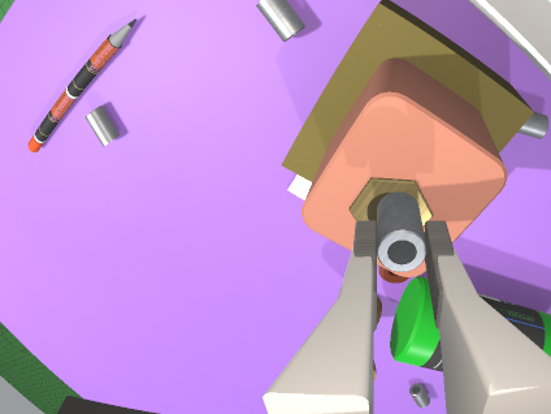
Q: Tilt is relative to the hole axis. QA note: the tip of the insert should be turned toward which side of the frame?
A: Right
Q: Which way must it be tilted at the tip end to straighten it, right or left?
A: right
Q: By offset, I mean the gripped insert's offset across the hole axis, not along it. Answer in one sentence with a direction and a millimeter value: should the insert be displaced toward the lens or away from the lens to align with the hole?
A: It should be displaced 1.6 mm away from the lens.
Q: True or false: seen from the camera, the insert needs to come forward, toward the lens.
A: False
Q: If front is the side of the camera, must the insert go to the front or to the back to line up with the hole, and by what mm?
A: To the back, 1.6 mm.
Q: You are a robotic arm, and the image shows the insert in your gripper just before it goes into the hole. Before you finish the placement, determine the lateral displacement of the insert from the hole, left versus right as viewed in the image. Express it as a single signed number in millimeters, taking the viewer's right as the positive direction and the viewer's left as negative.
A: +2.3 mm
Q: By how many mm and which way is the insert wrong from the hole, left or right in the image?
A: 2.3 mm right
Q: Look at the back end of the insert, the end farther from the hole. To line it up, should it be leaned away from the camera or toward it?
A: Away
